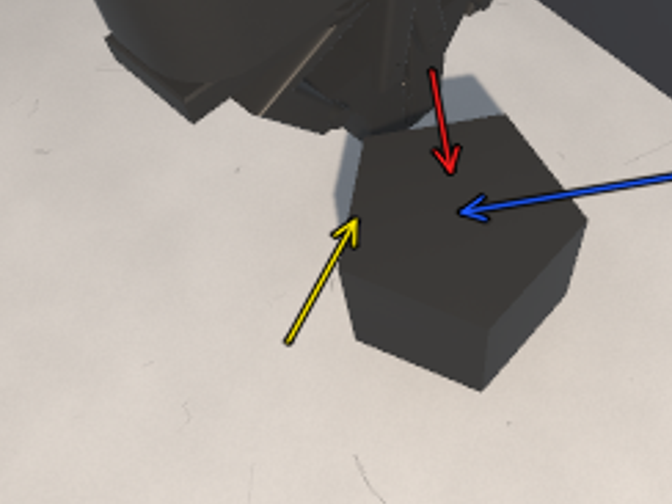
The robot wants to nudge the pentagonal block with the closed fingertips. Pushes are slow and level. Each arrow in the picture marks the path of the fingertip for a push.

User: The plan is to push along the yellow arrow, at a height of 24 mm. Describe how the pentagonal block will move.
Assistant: It slides, and turns clockwise by about 40° (seen from above).
